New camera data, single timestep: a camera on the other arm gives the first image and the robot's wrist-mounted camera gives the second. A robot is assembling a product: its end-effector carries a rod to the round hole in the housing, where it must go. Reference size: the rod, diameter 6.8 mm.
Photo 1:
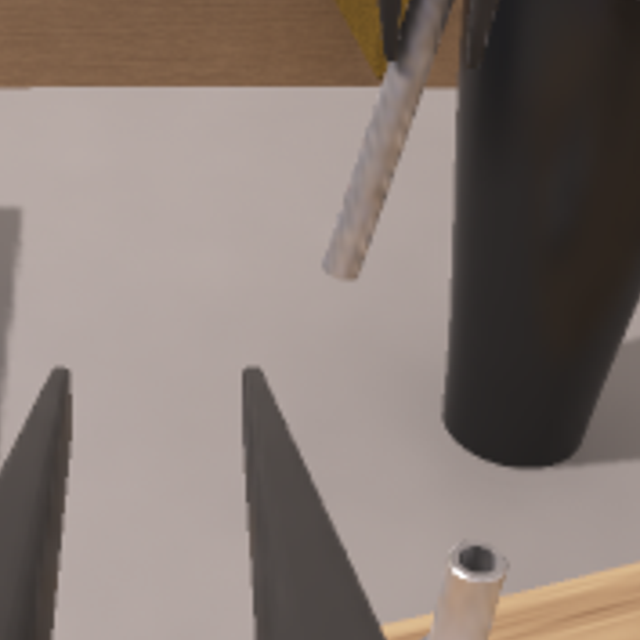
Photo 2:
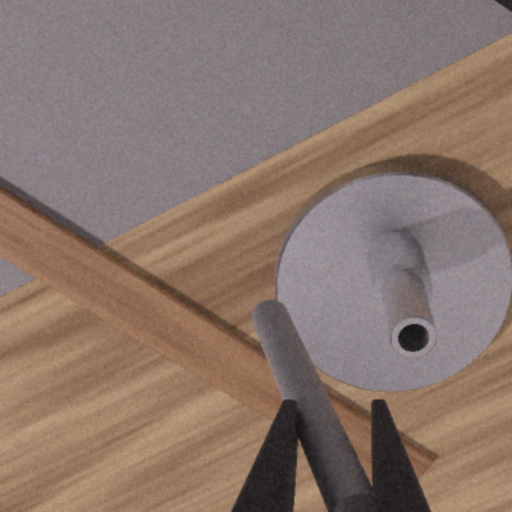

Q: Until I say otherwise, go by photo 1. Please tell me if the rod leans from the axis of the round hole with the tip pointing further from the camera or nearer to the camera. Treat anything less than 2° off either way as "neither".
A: nearer
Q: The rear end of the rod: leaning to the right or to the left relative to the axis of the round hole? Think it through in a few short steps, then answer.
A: Tip at (340, 269)
30 mm back along its center line: (391, 118)
If it were straight, that would be at (361, 116)
The difference has a component of 30.2 px to the right
At about 6.07 px/mm, that's 30.2 / 6.07 = 5.0 mm
Its rear end leans asin(5.0 / 30) = 10° that way, so its tip points to the left
Answer: right
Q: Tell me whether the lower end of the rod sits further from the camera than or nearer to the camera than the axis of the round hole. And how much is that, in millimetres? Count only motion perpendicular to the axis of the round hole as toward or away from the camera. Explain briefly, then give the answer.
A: Photo 1: tip at (340, 269), round hole at (478, 559)
Photo 2: tip at (269, 316), round hole at (413, 337)
Let g be the gap along the axis, d the offset away from photo 1's camera, and s the offset to the right in photo 1
s ≈ -33.1 mm
In photo 1 it looks 43.1 mm out along the axis: 0.74 g + 0.67 d + 0.05 s = 43.1
In photo 2 it looks -9.7 mm out along the axis: 0.46 g - 0.85 d + 0.27 s = -9.7
Solving: g = 40.0 mm, d = 22.6 mm
Answer: further, 22.6 mm
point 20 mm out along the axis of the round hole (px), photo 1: (499, 474)
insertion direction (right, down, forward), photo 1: [-0.07, 0.83, 0.55]
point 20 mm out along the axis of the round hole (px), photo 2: (423, 380)
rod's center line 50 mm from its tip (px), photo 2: (325, 443)
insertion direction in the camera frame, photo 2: [-0.08, -0.44, 0.89]
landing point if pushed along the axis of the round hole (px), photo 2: (271, 236)
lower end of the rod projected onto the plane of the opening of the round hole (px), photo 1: (315, 448)
